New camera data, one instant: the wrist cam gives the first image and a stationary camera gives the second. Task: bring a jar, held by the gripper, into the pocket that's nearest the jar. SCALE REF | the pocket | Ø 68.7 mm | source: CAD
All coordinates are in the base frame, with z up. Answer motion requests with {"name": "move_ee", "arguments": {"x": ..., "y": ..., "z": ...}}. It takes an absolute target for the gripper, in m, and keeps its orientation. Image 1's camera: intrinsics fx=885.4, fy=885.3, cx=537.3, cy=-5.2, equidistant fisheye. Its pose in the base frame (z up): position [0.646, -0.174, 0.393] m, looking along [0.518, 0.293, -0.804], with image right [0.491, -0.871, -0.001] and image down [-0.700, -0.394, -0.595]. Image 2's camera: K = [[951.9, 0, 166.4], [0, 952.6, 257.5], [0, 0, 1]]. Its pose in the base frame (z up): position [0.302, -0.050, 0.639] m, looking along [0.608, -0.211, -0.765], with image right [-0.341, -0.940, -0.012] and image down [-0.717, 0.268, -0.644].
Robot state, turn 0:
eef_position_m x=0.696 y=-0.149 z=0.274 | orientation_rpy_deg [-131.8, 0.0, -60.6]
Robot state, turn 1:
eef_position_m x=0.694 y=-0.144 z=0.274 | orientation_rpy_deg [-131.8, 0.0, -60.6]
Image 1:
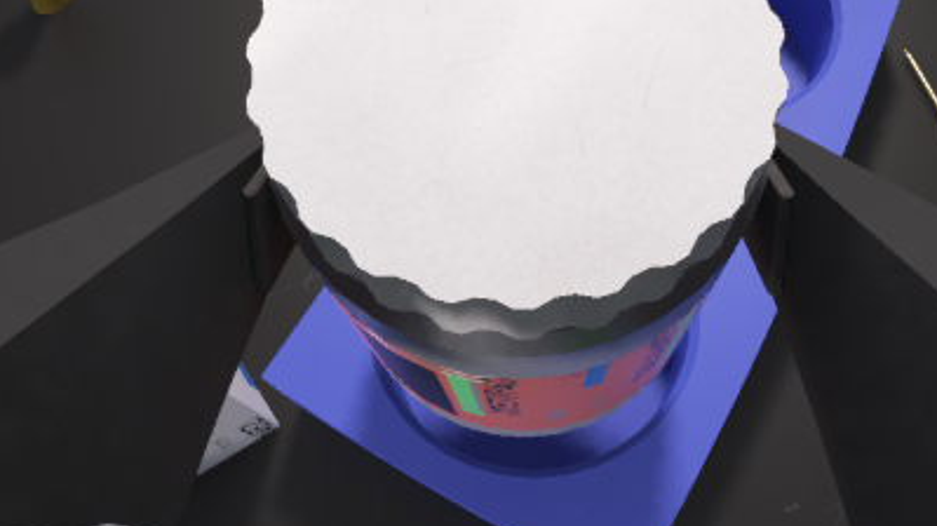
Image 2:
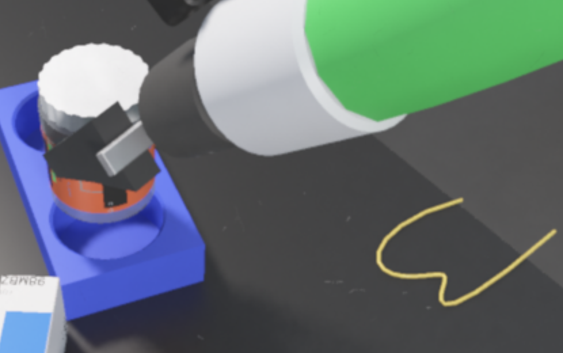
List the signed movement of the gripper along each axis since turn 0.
x=-0.002 y=0.005 z=0.000

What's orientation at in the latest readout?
[-131.8, 0.0, -60.6]

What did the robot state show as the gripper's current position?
x=0.694 y=-0.144 z=0.274

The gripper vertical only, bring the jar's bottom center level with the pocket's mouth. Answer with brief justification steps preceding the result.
Now at x=0.694 y=-0.144 z=0.274
Move by x=0.000 y=0.000 z=-0.026
x: 0.694 + 0.000 = 0.694
y: -0.144 + 0.000 = -0.144
z: 0.274 - 0.026 = 0.248
Final answer: {"name": "move_ee", "arguments": {"x": 0.694, "y": -0.144, "z": 0.248}}
